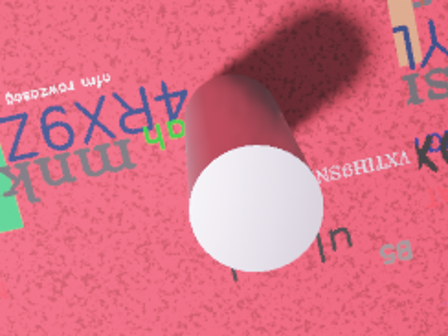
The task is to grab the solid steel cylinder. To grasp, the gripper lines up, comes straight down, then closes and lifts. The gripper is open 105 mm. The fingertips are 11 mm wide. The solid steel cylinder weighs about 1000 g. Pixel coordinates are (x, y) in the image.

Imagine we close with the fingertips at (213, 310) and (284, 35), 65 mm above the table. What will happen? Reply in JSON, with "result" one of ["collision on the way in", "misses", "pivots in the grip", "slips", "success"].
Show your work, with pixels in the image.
Way in: clear.
The fingers overlap it by 30 mm from their tips.
Width at the pads: 41 mm
Once gripped, the pads press on it head-on.
Weight: about 1000 g
Center of mass: (242, 157), 1 mm horizontally from the middle of where it's gripped
The pads can hold that.
Answer: {"result": "success"}
